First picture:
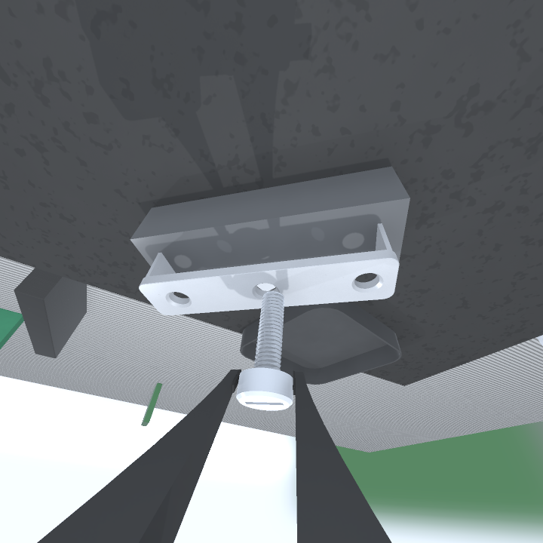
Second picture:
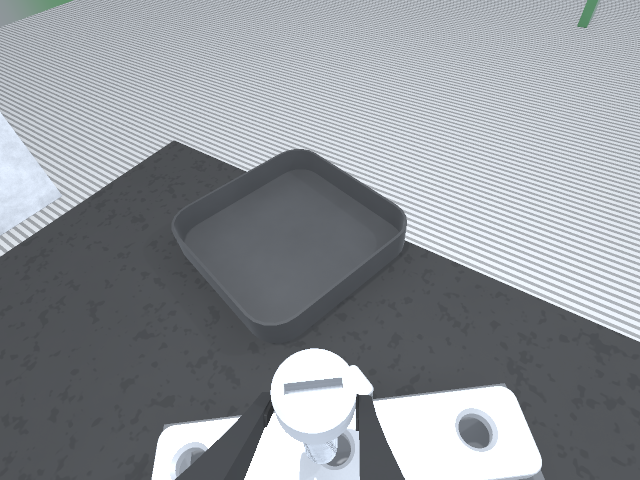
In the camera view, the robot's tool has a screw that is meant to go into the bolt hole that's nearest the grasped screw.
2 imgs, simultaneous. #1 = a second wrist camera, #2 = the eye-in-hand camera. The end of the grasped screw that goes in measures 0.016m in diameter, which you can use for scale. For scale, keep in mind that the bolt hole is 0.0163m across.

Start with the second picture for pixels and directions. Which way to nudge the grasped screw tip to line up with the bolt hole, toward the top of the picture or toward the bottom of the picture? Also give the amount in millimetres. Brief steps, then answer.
Tip at [321, 446], bolt hole at [334, 446]
Gap along the axis ≈ 5.8 mm
Pushed straight in, it lands at [321, 449]
Its miss has a component of 2.7 px toward the bottom of the picture
Scale that way ≈ 2.24 px/mm
Offset = 2.7 / 2.24 = 1.2 mm
So: 1.2 mm up

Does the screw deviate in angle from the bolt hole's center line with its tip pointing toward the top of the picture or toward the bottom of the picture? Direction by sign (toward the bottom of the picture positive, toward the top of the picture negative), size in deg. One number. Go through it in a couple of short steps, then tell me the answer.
Tip at [321, 446]
50 mm back along its center line: [315, 406]
If it were straight, that would be at [313, 411]
The difference has a component of 4.7 px toward the top of the picture
At about 2.69 px/mm, that's 4.7 / 2.69 = 1.7 mm
Its tail end leans asin(1.7 / 50) = 2° that way, so its tip points toward the bottom of the picture
So: 2

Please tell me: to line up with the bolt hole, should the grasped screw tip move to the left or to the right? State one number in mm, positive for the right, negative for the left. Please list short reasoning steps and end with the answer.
Tip at [321, 446], bolt hole at [334, 446]
Gap along the axis ≈ 5.8 mm
Pushed straight in, it lands at [321, 449]
Its miss has a component of 12.6 px to the left
Scale that way ≈ 2.04 px/mm
Offset = 12.6 / 2.04 = 6.2 mm
So: 6.2

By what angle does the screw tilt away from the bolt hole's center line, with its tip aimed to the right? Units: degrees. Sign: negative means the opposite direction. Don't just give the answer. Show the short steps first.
Tip at [321, 446]
50 mm back along its center line: [315, 406]
If it were straight, that would be at [313, 411]
The difference has a component of 2.7 px to the right
At about 2.59 px/mm, that's 2.7 / 2.59 = 1.0 mm
Its tail end leans asin(1.0 / 50) = 1° that way, so its tip points to the left
So: -1
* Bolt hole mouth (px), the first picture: [265, 292]
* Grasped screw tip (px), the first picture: [273, 297]
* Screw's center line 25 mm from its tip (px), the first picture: [270, 328]
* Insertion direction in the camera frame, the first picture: [0.07, -0.72, 0.69]
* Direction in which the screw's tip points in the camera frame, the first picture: [0.08, -0.74, 0.66]
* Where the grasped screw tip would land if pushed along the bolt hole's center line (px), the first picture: [274, 291]

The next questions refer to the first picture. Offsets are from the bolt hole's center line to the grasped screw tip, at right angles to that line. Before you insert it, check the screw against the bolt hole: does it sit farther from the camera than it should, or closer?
Closer

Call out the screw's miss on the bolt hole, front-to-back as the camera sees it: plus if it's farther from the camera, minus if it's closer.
-2.3 mm
